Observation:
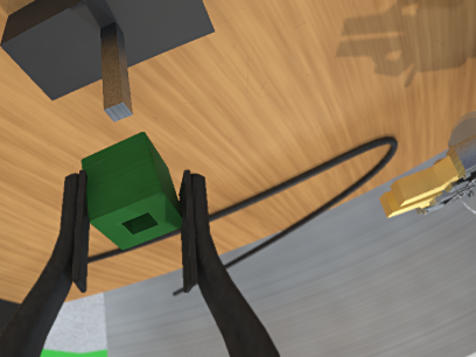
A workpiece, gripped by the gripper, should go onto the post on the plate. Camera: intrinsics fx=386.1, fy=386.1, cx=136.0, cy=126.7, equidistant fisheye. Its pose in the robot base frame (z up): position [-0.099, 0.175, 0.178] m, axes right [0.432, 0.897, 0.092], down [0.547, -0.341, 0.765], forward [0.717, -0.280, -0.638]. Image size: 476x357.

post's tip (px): (118, 112)
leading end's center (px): (126, 164)
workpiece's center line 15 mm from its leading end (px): (135, 203)
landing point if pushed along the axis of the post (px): (122, 120)
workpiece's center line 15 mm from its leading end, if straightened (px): (130, 207)
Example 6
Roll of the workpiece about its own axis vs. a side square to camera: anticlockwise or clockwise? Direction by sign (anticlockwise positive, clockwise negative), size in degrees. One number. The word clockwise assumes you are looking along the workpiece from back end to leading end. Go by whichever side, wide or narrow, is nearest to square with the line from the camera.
17
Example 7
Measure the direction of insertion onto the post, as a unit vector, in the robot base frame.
[0.00, 0.00, -1.00]
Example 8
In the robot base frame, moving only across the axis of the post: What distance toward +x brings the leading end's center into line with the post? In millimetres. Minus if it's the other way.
-4
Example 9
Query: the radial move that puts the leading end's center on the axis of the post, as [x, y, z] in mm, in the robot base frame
[-4.2, 0.8, 0.0]
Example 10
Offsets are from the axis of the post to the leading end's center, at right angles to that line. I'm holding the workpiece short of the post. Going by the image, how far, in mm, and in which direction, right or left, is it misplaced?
1 mm, right
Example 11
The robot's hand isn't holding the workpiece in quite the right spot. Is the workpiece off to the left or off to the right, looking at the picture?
It's off to the right.
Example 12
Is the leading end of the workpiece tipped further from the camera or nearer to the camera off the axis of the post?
further
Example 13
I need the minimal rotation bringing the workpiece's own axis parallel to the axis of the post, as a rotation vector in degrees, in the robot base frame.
[8, 2, 0]
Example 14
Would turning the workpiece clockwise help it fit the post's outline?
No.
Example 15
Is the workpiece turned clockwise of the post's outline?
Yes.
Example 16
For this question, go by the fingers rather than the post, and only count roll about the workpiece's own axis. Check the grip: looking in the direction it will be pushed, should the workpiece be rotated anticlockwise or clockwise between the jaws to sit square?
It should be rotated clockwise between the jaws.
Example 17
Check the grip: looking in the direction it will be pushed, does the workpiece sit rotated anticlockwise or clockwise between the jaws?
It sits rotated anticlockwise between the jaws.
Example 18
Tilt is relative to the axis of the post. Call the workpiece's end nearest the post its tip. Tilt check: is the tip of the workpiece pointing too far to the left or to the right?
left
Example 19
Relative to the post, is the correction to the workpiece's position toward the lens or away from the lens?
Toward the lens
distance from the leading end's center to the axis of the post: 4 mm
